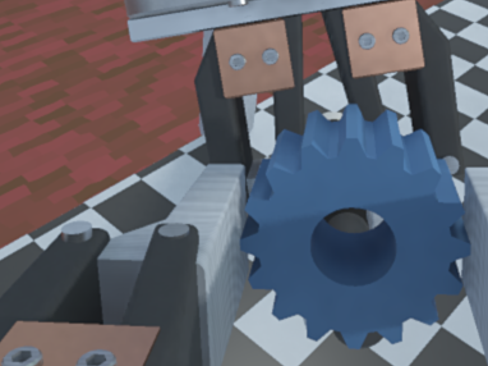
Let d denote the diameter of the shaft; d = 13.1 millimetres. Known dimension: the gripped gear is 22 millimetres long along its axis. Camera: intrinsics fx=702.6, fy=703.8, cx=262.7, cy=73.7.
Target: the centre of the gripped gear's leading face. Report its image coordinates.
[352, 199]

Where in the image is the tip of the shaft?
[360, 328]

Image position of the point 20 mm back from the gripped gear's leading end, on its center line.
[353, 242]

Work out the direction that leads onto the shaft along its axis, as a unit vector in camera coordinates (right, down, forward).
[0.05, -0.23, 0.97]

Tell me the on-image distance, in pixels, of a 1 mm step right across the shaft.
4.4

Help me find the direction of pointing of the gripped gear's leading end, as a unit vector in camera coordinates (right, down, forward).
[0.12, -0.23, 0.97]

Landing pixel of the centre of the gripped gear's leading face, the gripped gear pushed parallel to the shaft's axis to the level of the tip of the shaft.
[351, 192]

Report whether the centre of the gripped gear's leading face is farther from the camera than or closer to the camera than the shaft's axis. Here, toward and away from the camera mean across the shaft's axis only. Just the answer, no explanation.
Closer

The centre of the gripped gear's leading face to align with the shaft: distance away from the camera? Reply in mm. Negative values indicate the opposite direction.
33.3

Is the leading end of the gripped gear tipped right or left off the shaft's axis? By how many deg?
Right, 4°

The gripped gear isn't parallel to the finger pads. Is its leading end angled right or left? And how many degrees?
0°
